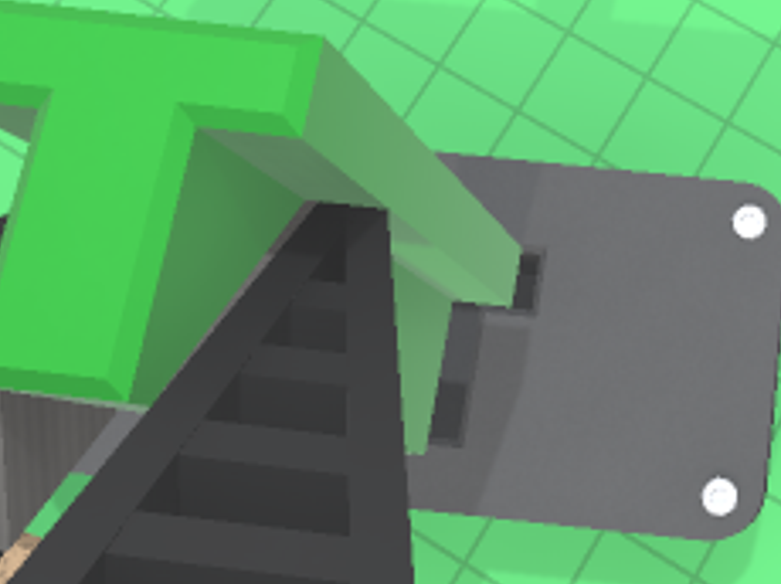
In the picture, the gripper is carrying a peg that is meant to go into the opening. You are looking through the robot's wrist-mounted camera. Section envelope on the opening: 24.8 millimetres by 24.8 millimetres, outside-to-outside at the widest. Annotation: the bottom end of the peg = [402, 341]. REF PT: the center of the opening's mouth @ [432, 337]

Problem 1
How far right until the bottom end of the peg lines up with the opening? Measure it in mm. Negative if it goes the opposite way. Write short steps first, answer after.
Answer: Tip at [402, 341], opening at [432, 337]
Gap along the axis ≈ 25.6 mm
Pushed straight in, it lands at [447, 359]
Its miss has a component of 16.1 px right
Scale that way ≈ 7.54 px/mm
Offset = 16.1 / 7.54 = 2.1 mm
=> -2.1
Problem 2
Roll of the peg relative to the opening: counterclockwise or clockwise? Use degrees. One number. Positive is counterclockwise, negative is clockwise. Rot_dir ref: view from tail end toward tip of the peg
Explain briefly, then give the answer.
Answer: Across its tip, its midline runs from [384, 438] to [420, 247]
Matched to the opening, that would run from [385, 438] to [419, 247]
So it's rolled about 1° clockwise
=> -1
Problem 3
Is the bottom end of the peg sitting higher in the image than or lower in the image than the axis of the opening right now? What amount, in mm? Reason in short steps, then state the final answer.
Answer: Tip at [402, 341], opening at [432, 337]
Gap along the axis ≈ 25.6 mm
Pushed straight in, it lands at [447, 359]
Its miss has a component of 22.1 px toward the bottom of the picture
Scale that way ≈ 7.79 px/mm
Offset = 22.1 / 7.79 = 2.8 mm
=> 2.8 mm lower
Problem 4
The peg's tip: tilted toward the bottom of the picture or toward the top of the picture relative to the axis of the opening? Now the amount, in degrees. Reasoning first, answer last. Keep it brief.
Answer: Tip at [402, 341]
50 mm back along its center line: [280, 283]
If it were straight, that would be at [272, 287]
The difference has a component of 3.6 px toward the top of the picture
At about 11.63 px/mm, that's 3.6 / 11.63 = 0.3 mm
Its tail end leans asin(0.3 / 50) = 0° that way
=> 0°
